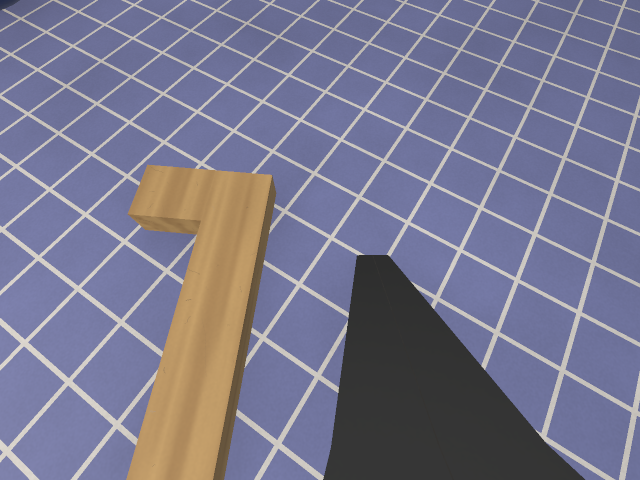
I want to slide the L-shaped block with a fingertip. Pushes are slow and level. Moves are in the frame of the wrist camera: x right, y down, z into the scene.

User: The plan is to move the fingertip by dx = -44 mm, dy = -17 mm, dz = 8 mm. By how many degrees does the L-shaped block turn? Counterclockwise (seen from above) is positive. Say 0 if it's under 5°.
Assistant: 17

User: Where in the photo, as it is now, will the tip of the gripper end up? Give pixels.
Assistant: [231, 210]

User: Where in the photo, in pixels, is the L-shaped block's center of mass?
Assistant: [209, 279]

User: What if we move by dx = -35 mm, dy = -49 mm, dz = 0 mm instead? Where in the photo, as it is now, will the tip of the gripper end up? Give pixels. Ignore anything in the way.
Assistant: [253, 101]

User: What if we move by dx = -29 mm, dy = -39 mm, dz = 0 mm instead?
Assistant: [273, 132]
